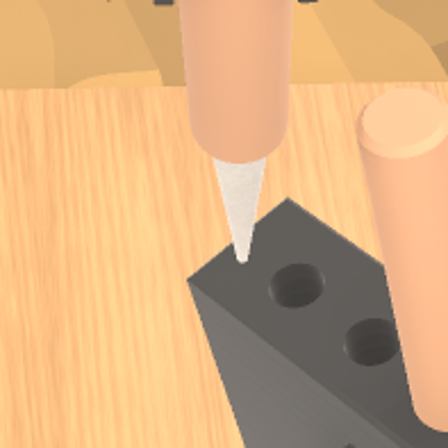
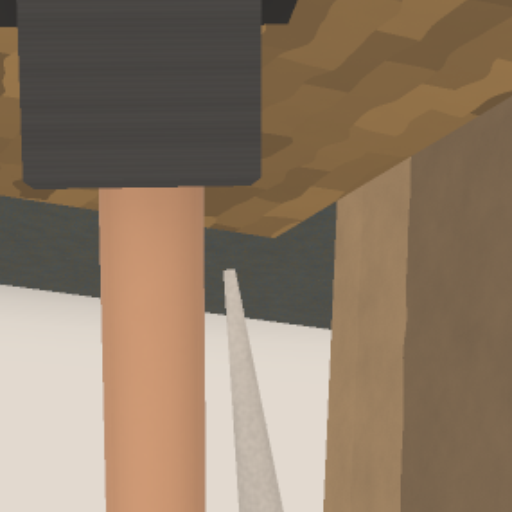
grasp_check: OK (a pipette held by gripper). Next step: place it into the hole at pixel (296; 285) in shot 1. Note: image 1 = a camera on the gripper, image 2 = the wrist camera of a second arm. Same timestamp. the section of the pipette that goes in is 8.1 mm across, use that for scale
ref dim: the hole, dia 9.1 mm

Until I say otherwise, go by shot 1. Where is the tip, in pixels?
(242, 257)

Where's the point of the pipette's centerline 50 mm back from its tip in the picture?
(238, 118)

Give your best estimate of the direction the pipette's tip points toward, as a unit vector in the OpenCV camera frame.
[-0.02, 0.35, 0.94]

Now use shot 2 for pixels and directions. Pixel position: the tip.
(229, 270)

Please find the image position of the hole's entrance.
(148, 111)

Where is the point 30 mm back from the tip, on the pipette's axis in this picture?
(258, 492)

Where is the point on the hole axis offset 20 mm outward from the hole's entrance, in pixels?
(150, 253)

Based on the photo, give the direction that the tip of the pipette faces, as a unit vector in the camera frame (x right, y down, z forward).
[-0.13, -0.97, 0.18]

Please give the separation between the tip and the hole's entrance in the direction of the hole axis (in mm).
21 mm

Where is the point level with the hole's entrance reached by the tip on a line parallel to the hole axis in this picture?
(228, 115)

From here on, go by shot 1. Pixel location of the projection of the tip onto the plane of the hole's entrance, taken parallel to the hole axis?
(268, 343)

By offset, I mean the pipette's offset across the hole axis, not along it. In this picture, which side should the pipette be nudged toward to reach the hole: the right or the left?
It should be nudged toward the right.

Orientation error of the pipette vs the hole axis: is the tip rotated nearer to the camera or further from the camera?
further

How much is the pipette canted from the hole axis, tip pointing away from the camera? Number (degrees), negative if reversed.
22

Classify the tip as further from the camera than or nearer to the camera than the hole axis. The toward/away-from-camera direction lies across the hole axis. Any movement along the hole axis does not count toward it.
nearer
